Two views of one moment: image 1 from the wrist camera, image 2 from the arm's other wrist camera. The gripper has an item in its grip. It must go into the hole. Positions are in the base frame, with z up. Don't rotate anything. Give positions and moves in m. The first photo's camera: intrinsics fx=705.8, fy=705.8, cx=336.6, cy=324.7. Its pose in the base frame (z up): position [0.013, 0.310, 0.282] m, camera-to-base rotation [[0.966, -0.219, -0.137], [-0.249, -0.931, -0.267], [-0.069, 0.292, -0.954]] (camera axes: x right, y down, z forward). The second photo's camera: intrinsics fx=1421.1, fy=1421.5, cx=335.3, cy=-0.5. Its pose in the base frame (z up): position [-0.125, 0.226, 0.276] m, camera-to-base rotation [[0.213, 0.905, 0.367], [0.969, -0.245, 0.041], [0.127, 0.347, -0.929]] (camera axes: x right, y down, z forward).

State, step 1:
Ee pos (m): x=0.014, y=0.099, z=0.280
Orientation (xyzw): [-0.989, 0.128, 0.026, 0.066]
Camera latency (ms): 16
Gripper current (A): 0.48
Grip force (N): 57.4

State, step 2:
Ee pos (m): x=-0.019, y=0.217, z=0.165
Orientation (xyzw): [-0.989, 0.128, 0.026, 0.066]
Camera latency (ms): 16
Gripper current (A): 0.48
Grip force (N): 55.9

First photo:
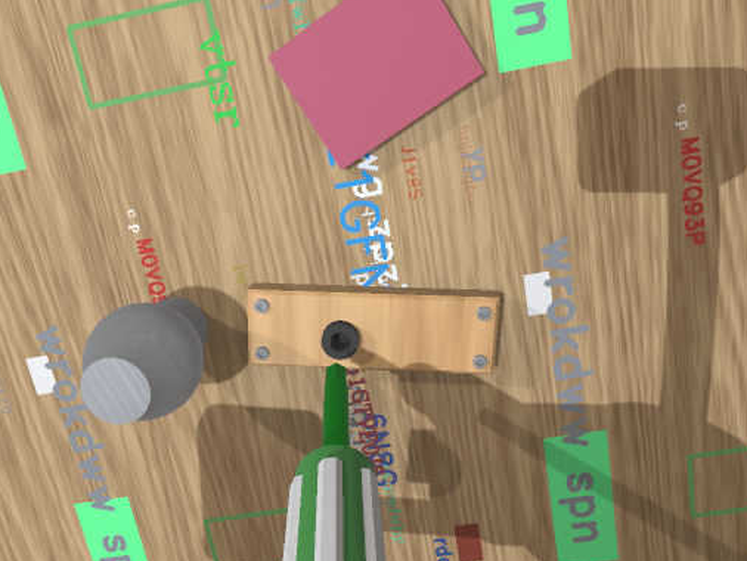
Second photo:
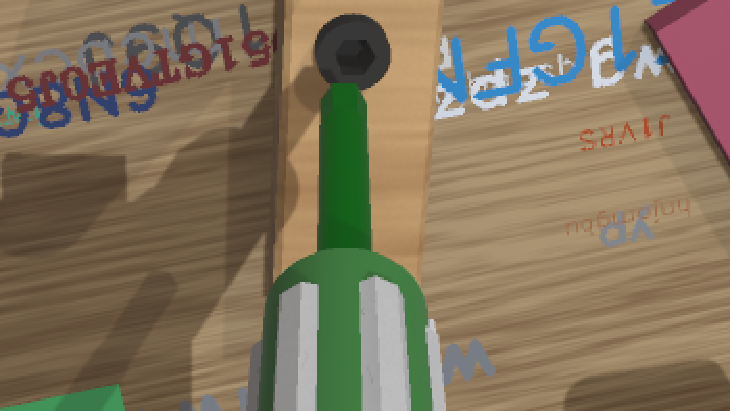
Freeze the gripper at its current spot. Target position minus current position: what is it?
x=0.000, y=0.000, z=0.000

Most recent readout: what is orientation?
[-0.989, 0.128, 0.026, 0.066]

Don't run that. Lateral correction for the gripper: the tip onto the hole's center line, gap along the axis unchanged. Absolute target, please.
x=-0.018, y=0.221, z=0.165
